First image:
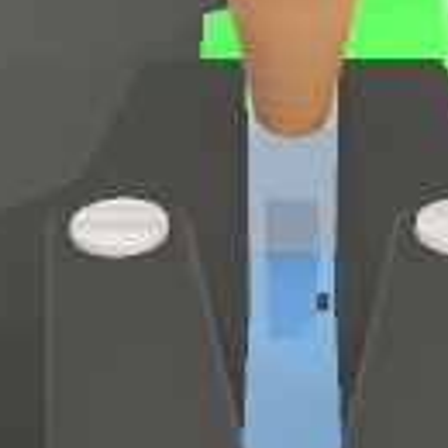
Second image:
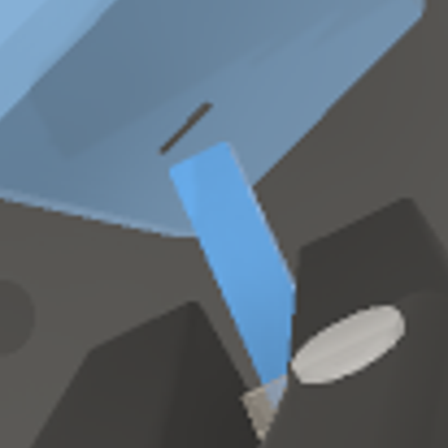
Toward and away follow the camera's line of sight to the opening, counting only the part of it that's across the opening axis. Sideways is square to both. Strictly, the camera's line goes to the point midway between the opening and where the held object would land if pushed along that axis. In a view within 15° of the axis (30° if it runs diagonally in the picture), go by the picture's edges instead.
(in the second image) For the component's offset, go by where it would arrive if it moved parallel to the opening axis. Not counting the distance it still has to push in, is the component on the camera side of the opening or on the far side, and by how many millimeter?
On the camera side, 4 mm.
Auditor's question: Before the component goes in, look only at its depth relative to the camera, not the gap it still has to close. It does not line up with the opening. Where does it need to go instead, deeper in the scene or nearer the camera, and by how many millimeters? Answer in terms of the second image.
Deeper in the scene, 4 mm
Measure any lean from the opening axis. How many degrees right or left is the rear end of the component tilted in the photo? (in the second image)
19° left.
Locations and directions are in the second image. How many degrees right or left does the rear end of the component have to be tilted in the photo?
19° right.
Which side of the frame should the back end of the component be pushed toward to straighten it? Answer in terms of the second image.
Right
